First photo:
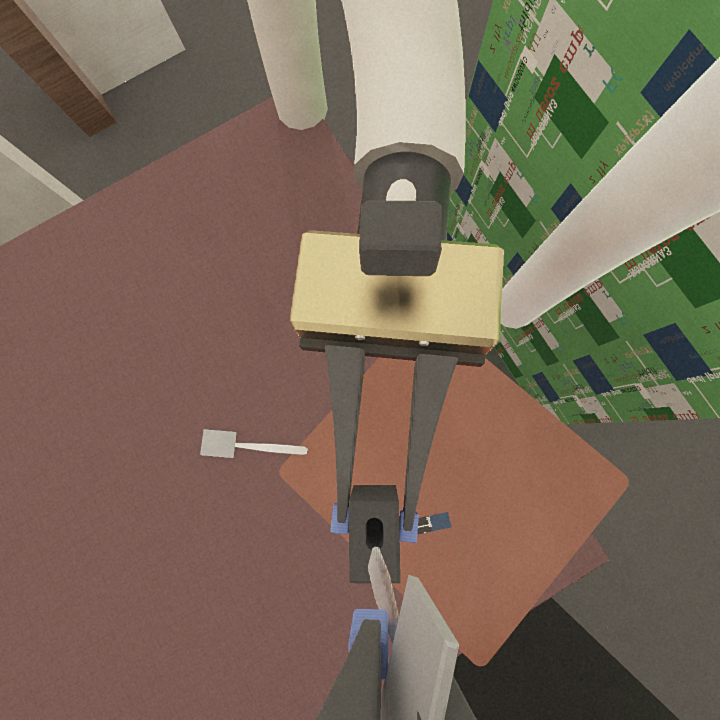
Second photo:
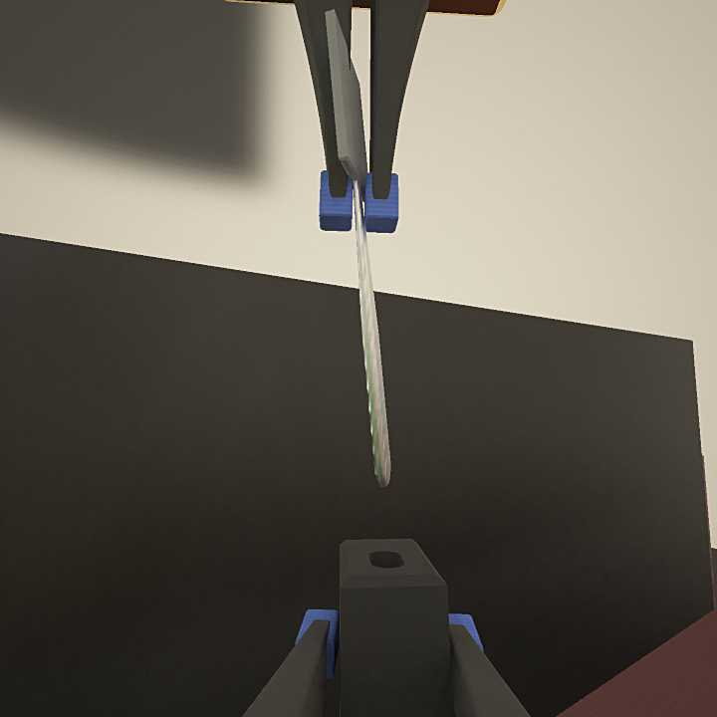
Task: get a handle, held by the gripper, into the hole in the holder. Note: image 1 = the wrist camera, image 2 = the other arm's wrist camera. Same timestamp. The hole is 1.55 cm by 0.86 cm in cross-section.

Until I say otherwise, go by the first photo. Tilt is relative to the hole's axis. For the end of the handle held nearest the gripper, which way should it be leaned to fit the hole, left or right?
left
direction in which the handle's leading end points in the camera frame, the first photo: [-0.04, 0.21, 0.98]
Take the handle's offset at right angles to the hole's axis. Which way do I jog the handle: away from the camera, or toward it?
toward
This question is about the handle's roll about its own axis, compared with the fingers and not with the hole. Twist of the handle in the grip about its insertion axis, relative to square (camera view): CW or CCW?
CW
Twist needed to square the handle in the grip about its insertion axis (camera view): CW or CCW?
CCW
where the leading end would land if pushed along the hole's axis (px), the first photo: [373, 542]
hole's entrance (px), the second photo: [386, 559]
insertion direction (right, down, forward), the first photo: [0.05, 0.08, 1.00]
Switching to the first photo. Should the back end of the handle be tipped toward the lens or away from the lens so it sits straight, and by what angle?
Away from the lens, 7°
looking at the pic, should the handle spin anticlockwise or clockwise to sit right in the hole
anticlockwise
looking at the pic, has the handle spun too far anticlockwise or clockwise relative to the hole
clockwise
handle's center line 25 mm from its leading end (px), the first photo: [377, 572]
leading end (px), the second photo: [384, 484]
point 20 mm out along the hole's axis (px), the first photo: [373, 548]
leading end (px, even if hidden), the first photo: [373, 557]
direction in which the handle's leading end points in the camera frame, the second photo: [0.09, 0.99, -0.04]
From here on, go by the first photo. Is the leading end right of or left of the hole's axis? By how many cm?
0.01 cm left
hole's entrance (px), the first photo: [374, 534]
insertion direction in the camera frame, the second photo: [0.01, 0.99, -0.17]
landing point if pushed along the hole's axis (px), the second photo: [385, 554]
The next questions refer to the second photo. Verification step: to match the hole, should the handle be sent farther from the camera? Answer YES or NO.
NO
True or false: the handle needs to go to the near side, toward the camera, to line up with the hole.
True
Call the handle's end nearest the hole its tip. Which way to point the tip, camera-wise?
Toward the camera.
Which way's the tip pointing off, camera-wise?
Away from the camera.
